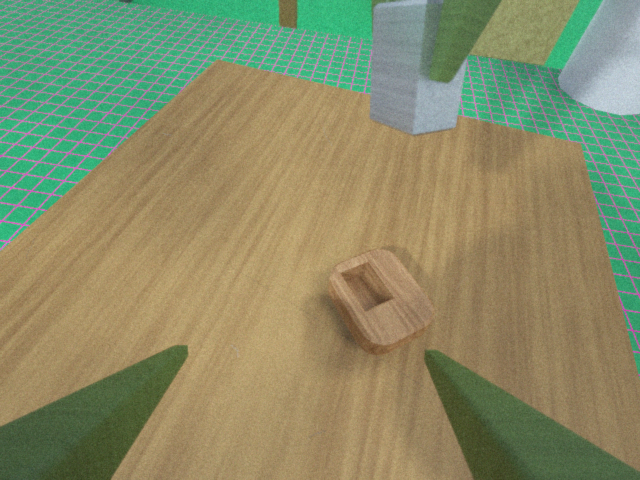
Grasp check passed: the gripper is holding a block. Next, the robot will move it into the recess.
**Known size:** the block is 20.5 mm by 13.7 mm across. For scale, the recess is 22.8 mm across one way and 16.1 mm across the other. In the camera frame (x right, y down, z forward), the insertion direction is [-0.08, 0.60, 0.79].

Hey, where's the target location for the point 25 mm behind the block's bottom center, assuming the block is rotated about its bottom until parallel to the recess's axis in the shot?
(439,25)

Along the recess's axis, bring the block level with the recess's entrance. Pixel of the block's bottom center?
(362,286)

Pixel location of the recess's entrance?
(367,284)

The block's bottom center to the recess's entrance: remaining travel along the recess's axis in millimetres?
85 mm

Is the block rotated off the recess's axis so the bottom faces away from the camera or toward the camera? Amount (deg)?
toward, 17°

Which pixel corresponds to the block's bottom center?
(409,125)

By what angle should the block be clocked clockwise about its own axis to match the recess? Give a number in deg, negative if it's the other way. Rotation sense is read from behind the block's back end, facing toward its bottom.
-3

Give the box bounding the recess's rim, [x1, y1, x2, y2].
[340, 260, 394, 310]

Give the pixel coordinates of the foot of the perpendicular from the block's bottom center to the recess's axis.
(417,123)

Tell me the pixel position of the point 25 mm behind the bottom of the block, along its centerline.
(420,17)

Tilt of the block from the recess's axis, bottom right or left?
right

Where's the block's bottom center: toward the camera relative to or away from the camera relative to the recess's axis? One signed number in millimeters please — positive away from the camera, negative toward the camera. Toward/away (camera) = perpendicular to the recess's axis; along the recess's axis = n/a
-2

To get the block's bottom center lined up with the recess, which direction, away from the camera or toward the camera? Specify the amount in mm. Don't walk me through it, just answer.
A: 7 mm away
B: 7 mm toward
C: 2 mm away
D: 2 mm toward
C
